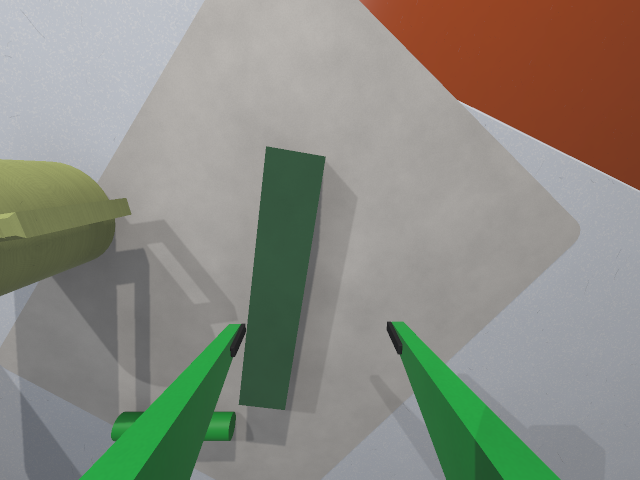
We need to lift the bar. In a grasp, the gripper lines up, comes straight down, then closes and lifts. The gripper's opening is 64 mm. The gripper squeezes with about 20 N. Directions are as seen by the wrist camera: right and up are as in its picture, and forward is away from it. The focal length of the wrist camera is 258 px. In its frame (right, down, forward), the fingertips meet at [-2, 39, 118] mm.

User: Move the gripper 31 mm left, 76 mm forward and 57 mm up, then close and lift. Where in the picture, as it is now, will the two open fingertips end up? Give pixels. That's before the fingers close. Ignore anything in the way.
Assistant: [234, 217] and [319, 216]

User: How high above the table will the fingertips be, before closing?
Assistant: 13 mm

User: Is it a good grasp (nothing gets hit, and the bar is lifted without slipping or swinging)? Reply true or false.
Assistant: true
